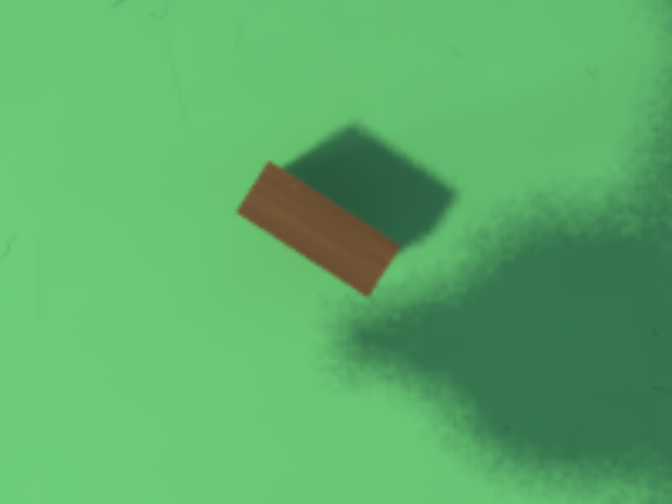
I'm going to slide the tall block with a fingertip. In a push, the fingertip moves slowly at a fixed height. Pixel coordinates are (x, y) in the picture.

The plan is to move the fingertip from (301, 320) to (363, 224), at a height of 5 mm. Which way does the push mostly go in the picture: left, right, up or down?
up

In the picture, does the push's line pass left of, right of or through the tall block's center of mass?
Right of it

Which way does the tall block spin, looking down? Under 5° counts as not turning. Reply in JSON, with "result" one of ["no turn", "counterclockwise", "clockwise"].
{"result": "counterclockwise"}
